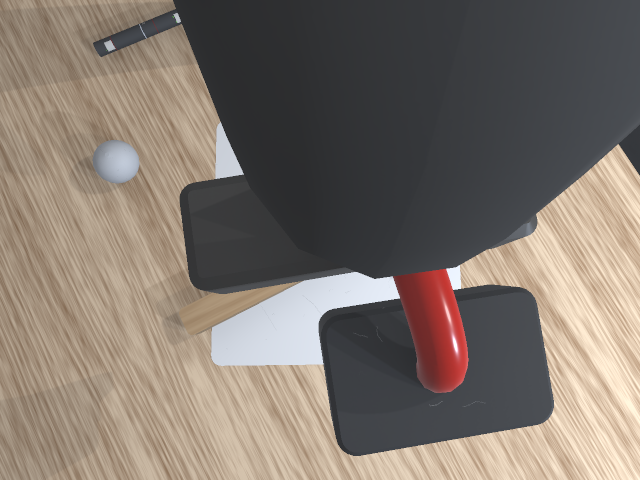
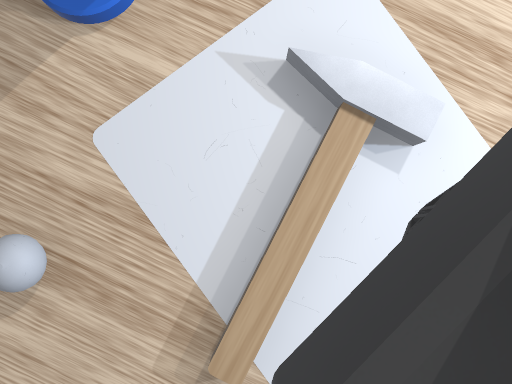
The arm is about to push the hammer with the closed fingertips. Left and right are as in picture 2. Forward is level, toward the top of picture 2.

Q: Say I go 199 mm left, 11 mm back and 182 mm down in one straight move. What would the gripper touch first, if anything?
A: Nothing
